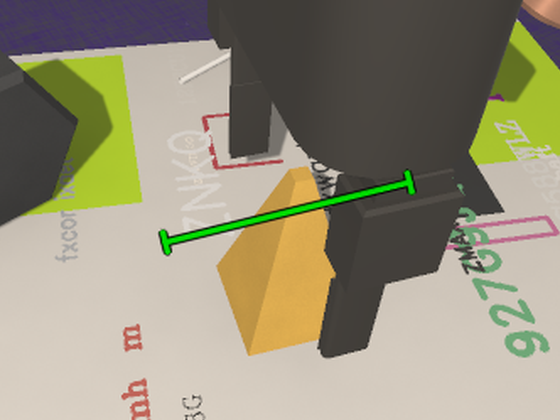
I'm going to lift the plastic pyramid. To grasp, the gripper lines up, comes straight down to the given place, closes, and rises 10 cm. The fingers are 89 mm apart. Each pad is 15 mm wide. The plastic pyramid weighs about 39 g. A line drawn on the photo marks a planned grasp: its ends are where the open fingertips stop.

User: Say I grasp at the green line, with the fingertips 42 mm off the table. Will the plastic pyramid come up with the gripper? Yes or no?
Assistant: Yes
